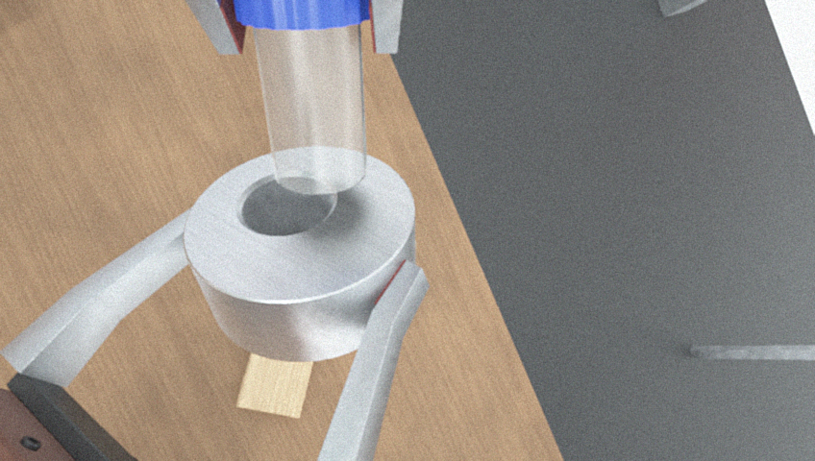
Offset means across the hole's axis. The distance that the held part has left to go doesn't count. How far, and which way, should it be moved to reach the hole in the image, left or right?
12 mm left
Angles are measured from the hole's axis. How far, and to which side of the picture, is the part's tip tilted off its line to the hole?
4° to the left
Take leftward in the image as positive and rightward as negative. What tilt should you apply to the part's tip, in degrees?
-4°
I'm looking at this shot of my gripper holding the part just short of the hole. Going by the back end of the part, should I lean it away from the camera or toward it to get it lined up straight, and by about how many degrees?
Toward the camera, 11°
